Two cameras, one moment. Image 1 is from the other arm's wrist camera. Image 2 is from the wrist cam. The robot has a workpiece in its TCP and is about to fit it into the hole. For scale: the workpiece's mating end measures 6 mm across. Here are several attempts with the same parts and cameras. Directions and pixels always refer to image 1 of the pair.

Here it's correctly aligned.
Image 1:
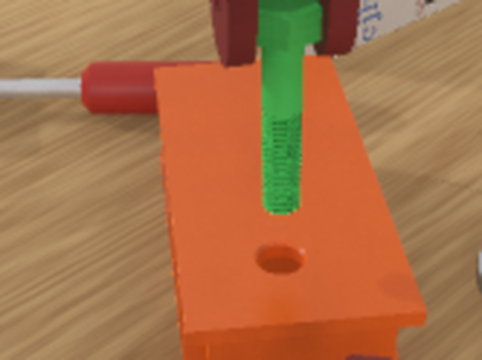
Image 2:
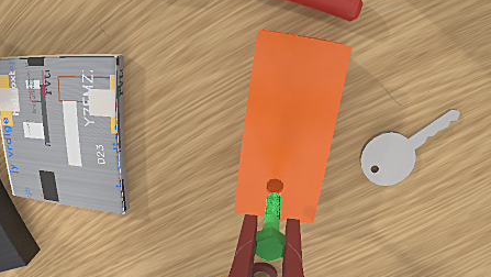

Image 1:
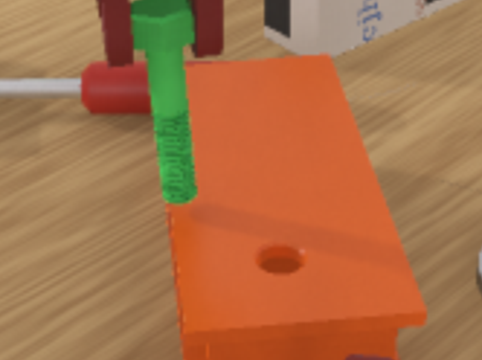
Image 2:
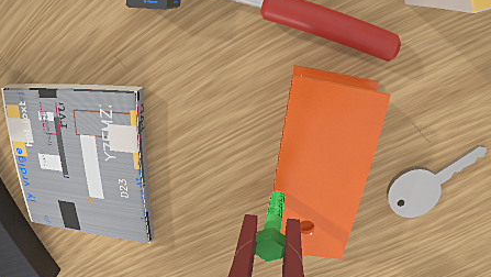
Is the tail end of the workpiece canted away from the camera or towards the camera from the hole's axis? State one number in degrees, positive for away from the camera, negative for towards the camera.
2

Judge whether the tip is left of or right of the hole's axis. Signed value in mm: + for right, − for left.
-16

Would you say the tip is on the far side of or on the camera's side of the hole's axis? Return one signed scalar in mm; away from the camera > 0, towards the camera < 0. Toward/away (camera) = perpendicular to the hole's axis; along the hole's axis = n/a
14
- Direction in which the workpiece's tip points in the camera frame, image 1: [0.10, 0.81, 0.58]

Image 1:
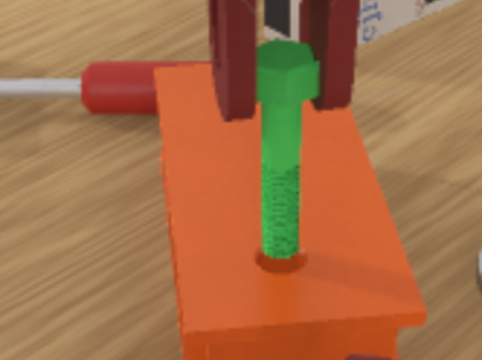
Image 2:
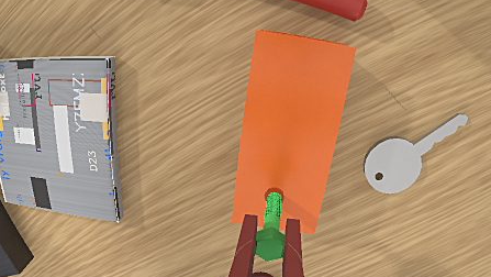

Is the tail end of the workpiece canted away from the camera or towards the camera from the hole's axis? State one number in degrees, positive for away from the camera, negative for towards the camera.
0

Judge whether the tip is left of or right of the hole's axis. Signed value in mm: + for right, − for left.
0

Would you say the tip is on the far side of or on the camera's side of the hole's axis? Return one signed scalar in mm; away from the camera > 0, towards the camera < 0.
0
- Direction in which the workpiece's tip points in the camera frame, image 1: [0.06, 0.79, 0.61]
